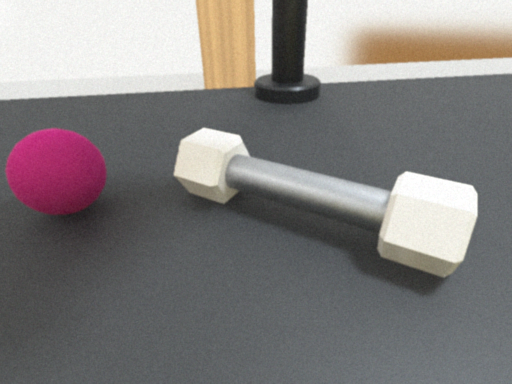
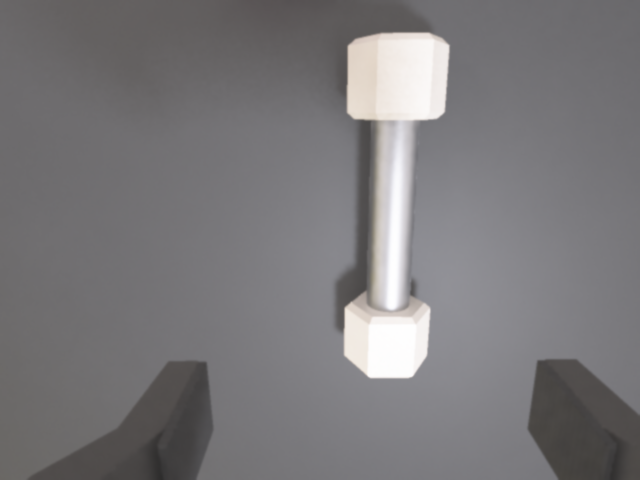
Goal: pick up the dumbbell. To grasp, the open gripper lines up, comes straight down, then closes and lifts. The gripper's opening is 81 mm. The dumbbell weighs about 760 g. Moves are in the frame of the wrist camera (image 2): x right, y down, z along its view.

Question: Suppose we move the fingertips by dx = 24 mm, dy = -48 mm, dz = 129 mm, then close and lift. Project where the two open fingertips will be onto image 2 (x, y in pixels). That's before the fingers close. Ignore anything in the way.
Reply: [312, 225] and [463, 223]

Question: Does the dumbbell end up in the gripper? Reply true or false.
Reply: true

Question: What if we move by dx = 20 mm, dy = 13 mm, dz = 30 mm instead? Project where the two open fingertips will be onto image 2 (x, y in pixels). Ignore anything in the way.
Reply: [296, 403] and [550, 402]

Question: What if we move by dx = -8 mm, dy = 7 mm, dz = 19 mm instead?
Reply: [200, 396] and [474, 395]

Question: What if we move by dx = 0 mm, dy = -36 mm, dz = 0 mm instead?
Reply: [210, 253] and [531, 249]
